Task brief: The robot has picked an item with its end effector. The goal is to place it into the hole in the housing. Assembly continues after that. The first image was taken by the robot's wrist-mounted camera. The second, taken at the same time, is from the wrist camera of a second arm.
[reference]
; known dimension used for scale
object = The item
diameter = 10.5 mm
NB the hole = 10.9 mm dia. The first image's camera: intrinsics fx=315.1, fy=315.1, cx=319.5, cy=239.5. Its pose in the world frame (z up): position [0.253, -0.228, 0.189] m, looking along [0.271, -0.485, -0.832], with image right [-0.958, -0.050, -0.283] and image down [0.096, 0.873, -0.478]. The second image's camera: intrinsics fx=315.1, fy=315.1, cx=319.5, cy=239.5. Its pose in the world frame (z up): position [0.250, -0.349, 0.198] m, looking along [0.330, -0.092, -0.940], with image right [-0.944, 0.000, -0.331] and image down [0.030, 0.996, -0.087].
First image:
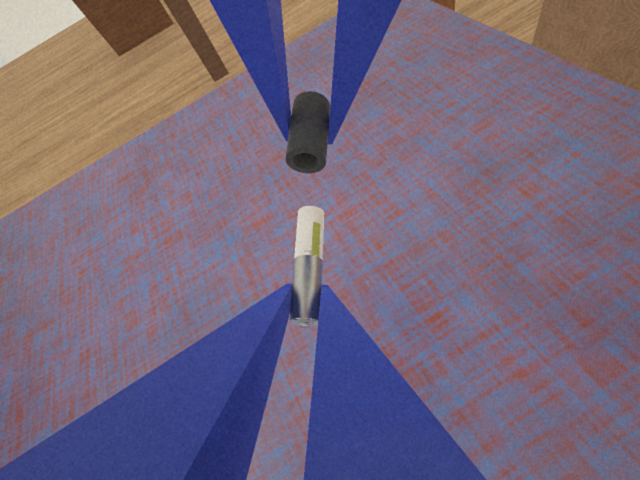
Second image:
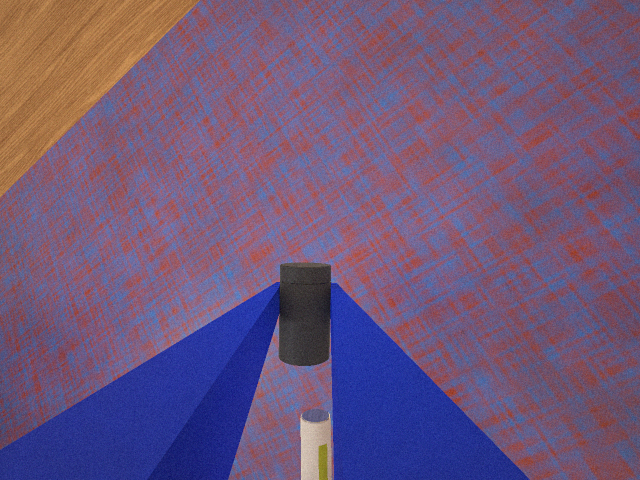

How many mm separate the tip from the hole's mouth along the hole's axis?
22.0 mm
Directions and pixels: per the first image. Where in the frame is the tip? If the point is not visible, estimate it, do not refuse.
(311, 212)
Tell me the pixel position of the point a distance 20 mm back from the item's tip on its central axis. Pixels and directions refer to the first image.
(308, 257)
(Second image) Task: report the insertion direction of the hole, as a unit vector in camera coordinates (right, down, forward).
[0.02, -1.00, -0.01]
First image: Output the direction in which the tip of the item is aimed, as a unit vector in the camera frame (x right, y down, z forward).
[0.04, -0.89, 0.46]
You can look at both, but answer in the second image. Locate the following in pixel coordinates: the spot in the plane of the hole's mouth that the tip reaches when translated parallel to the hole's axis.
(316, 352)
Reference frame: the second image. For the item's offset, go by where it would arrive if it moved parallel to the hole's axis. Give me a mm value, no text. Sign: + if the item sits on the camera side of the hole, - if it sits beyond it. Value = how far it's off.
-3.1
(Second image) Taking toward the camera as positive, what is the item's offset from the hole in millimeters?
-3.1 mm
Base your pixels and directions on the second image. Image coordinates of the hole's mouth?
(304, 355)
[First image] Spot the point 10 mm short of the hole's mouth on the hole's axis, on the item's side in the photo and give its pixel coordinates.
(303, 181)
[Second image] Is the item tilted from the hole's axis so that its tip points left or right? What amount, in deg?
2 degrees left
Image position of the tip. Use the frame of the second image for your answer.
(315, 415)
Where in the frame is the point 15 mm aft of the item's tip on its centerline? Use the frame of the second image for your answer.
(316, 460)
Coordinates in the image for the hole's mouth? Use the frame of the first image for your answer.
(305, 161)
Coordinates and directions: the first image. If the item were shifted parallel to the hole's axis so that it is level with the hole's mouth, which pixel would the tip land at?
(315, 166)
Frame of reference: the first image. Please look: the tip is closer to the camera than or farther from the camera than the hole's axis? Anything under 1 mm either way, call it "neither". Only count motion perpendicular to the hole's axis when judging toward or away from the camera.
Farther
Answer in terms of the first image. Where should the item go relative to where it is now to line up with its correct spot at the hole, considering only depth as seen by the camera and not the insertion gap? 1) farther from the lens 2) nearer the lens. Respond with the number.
2
